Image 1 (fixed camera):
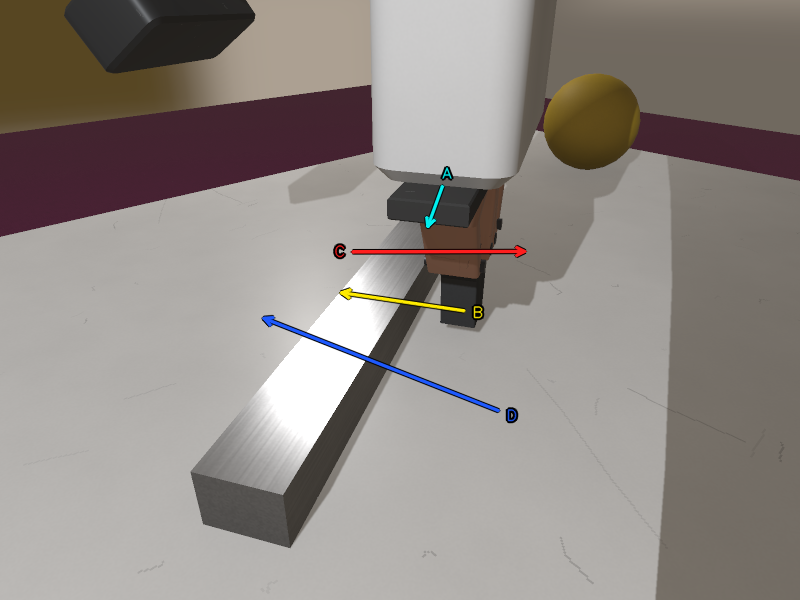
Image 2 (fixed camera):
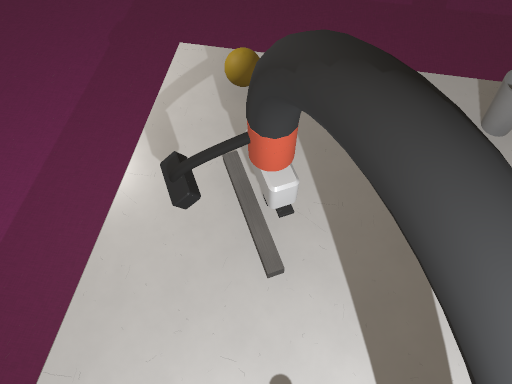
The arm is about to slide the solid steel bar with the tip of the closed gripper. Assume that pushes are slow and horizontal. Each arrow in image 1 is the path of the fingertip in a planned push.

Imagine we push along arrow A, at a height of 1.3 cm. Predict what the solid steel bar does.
It slides along with almost no turn.
